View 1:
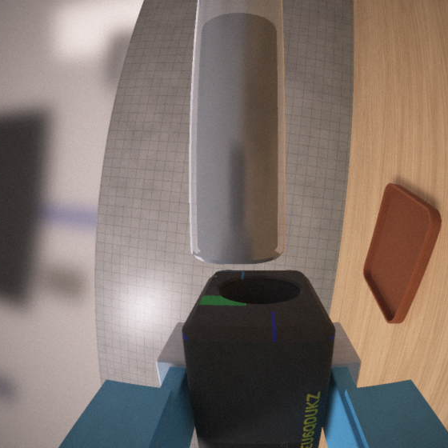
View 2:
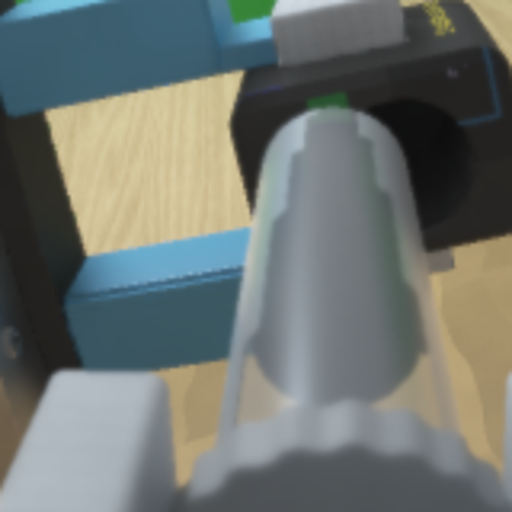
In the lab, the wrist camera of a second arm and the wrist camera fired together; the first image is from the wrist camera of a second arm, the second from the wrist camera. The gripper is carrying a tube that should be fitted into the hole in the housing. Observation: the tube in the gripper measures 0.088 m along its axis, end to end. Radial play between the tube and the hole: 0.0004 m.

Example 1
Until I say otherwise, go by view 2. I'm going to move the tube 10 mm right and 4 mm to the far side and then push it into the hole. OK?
Yes. It's already straight, so go ahead.
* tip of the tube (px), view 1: (237, 254)
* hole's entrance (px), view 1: (259, 287)
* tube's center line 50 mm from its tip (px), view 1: (239, 28)
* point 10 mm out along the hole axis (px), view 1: (259, 248)
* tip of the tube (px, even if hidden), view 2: (334, 175)
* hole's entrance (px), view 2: (404, 168)
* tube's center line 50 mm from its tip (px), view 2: (337, 341)
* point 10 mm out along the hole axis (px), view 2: (409, 191)
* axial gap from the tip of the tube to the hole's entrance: 11 mm
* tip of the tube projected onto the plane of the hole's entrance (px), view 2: (333, 152)
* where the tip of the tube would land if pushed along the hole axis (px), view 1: (238, 301)
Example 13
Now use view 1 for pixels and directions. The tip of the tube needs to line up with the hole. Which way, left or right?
right
